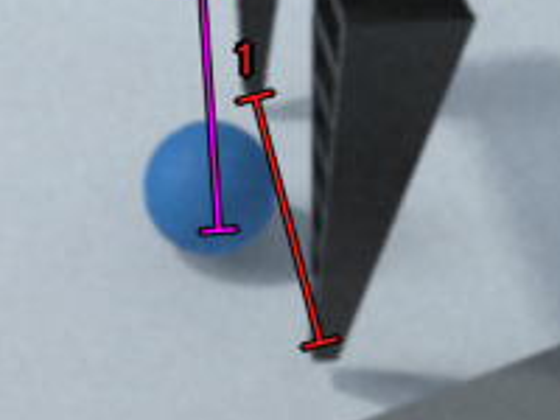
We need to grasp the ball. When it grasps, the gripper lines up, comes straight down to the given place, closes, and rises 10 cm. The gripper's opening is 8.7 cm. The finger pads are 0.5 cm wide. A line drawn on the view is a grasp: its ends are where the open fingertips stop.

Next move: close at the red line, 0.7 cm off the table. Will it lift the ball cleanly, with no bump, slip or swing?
No
